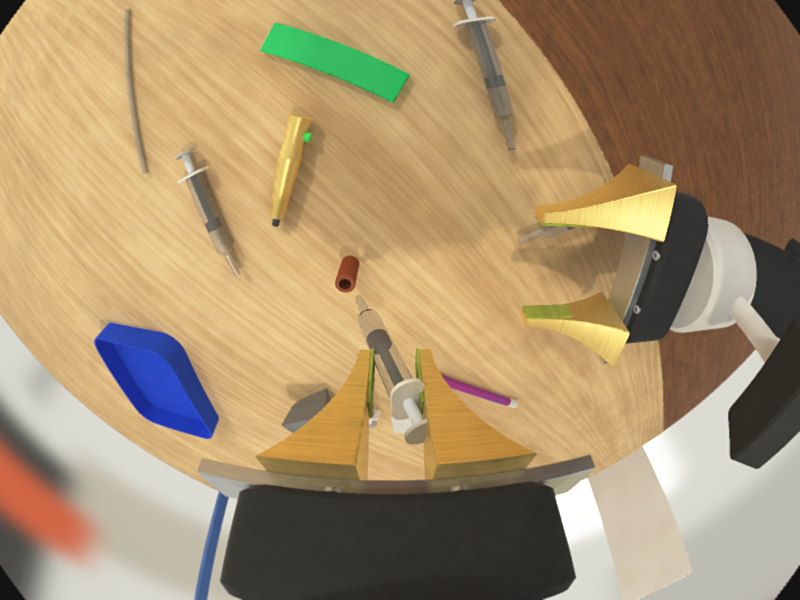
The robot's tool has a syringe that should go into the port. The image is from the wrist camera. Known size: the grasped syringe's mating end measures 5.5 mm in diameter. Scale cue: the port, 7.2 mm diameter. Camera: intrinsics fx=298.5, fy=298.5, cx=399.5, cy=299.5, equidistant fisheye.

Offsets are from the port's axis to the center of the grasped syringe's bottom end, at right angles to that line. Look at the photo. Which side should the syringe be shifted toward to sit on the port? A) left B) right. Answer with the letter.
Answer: A

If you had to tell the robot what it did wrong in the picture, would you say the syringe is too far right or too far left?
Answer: I'd say it's too far right.

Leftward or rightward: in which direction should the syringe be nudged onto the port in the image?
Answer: Leftward

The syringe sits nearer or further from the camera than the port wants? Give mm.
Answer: Further, 3.2 mm.

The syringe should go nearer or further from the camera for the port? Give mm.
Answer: Nearer, 3.2 mm.

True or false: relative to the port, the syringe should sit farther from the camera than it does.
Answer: False

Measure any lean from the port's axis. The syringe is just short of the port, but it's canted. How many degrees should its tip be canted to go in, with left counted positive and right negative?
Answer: -18°

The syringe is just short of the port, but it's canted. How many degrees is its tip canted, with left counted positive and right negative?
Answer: +18°

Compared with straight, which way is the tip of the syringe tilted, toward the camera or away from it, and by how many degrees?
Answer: Away from the camera, 5°

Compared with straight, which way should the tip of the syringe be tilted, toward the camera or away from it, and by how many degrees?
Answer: Toward the camera, 5°

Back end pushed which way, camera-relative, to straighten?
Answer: Away from the camera.
